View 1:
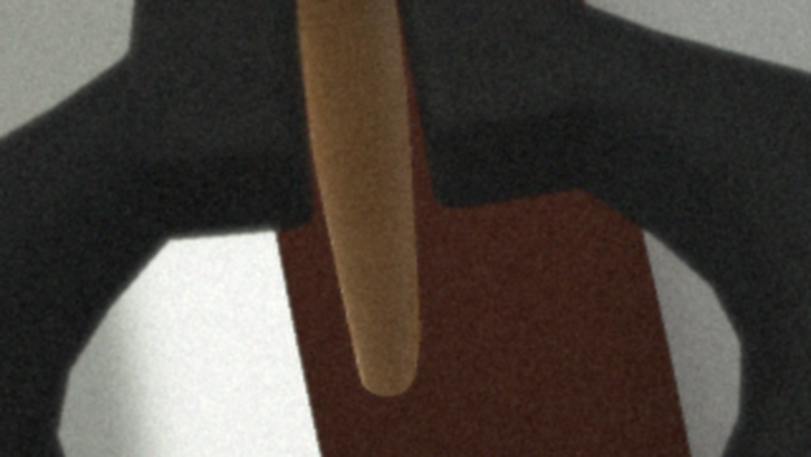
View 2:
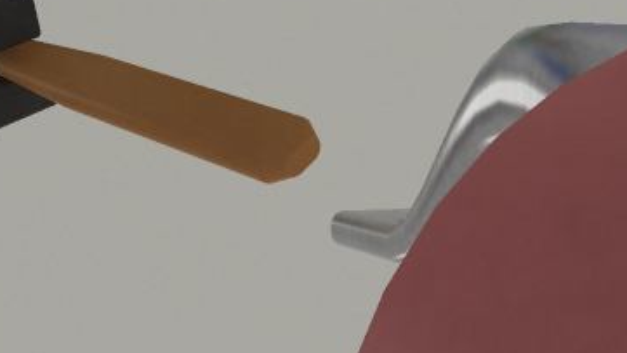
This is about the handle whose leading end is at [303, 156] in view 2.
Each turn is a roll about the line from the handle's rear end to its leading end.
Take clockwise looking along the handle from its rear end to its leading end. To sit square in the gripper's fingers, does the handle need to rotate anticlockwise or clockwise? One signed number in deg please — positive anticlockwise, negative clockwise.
15
